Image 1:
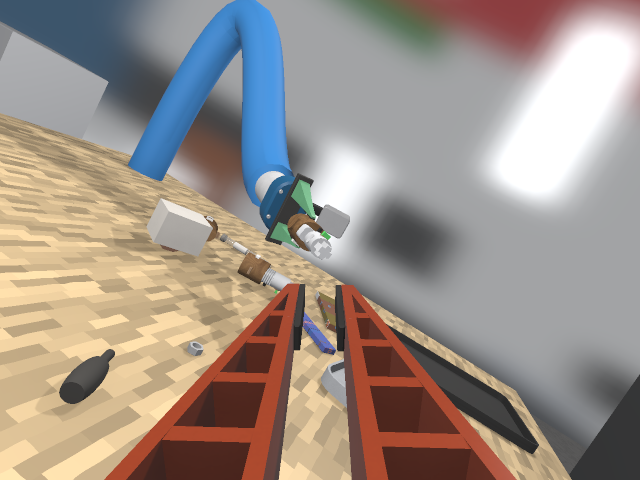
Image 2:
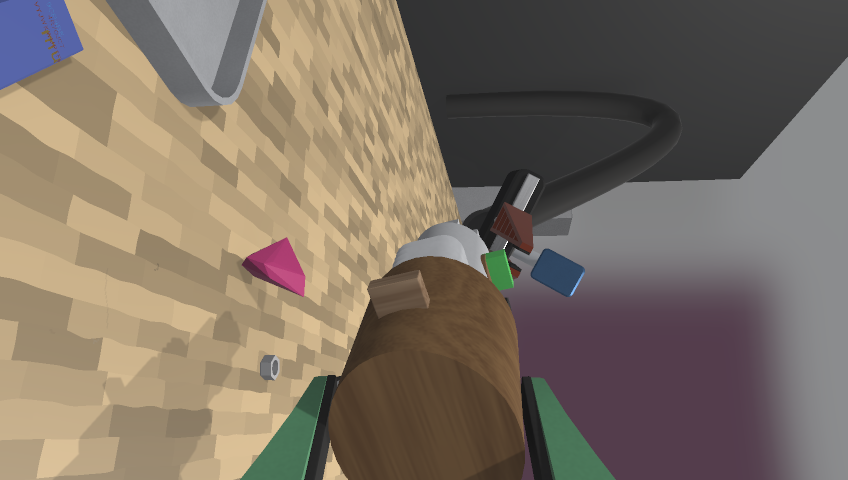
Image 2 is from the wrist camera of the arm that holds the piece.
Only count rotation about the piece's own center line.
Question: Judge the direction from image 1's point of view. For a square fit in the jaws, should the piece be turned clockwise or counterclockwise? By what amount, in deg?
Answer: 17 deg counterclockwise
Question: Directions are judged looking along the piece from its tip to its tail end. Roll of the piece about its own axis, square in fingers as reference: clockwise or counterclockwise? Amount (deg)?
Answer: 17 deg clockwise
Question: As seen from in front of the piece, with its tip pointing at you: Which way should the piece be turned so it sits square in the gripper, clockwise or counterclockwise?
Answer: counterclockwise
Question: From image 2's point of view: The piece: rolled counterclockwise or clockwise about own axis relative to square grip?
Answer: counterclockwise
